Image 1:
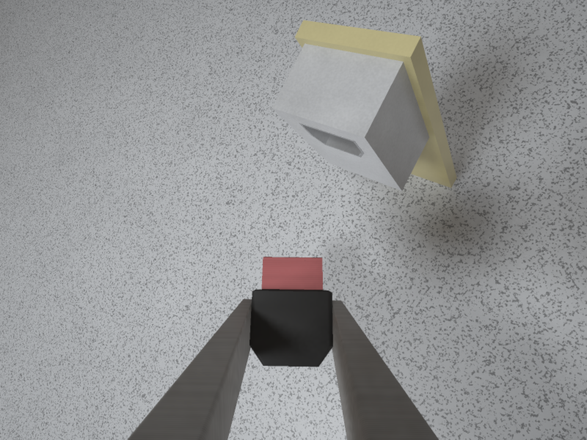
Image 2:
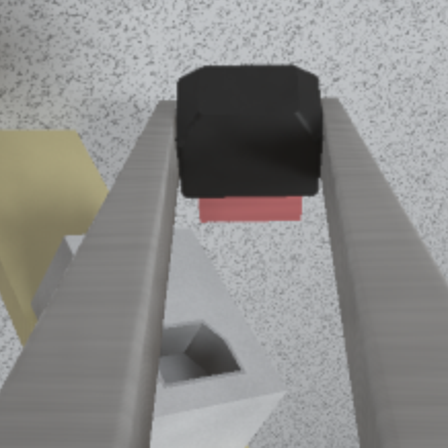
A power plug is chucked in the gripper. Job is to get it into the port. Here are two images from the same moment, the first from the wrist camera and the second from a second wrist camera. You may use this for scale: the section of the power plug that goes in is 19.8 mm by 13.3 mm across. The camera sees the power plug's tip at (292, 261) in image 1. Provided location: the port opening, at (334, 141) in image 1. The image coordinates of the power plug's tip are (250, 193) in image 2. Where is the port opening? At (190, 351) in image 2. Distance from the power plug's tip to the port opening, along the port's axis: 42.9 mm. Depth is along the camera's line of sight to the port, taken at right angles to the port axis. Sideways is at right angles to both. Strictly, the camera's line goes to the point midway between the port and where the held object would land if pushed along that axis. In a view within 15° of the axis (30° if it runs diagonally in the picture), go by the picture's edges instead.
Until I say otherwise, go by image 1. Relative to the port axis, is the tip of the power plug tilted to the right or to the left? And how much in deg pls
Left, 25°

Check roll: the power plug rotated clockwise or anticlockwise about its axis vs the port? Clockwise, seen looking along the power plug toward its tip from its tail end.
Clockwise

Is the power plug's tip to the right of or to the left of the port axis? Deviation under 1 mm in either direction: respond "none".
Right

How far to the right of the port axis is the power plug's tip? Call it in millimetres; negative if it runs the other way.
6.0

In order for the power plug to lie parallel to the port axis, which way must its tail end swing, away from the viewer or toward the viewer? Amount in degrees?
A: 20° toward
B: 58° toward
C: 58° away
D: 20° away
D

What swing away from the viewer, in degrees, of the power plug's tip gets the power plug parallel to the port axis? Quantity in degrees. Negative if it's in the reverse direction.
-20

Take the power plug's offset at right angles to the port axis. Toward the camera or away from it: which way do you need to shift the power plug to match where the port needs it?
Toward

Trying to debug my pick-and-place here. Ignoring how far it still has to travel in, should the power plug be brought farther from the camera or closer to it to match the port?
Closer

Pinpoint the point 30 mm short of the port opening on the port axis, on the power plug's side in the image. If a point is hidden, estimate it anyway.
(294, 220)

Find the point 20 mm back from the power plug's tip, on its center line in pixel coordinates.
(291, 320)

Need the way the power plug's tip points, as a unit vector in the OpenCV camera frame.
[0.02, -0.95, 0.32]

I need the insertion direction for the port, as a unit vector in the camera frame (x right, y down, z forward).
[0.46, -0.89, 0.00]

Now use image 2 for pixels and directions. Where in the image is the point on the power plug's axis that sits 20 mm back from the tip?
(249, 135)

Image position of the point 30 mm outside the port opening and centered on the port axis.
(249, 260)

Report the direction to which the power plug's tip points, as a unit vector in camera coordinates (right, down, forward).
[0.01, 0.59, 0.81]

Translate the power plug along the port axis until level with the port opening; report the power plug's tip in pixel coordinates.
(166, 329)

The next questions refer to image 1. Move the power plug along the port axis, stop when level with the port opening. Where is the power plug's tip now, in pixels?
(348, 152)
